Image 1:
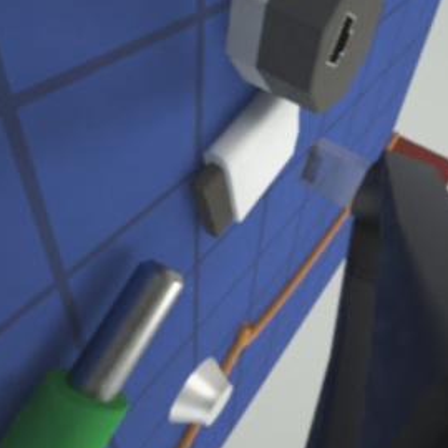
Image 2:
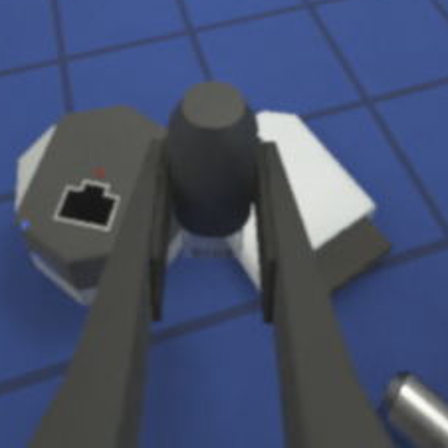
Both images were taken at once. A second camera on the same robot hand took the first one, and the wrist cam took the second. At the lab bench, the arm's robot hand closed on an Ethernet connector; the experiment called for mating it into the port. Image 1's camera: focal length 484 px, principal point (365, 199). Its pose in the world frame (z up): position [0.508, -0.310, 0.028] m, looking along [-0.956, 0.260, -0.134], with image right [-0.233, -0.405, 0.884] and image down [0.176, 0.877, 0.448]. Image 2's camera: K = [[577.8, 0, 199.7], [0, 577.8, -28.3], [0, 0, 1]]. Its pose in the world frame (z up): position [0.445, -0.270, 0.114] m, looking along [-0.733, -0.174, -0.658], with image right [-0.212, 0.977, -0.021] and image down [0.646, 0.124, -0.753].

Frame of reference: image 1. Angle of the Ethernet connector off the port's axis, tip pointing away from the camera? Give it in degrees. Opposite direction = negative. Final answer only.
-2

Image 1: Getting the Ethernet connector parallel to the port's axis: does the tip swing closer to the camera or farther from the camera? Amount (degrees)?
2 degrees farther

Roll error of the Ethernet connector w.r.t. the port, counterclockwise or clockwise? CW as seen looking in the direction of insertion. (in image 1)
Counterclockwise
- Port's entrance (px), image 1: (341, 40)
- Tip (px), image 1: (308, 160)
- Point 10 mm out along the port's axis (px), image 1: (377, 56)
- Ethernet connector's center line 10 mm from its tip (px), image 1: (344, 177)
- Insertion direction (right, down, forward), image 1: [-0.88, -0.45, 0.13]
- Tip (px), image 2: (212, 242)
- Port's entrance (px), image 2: (87, 207)
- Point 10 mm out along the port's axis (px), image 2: (80, 185)
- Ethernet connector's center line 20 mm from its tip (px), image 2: (212, 189)
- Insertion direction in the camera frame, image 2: [0.02, 0.75, 0.66]
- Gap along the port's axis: 5.4 mm
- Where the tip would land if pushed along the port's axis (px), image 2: (212, 253)
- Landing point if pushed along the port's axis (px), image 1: (290, 151)
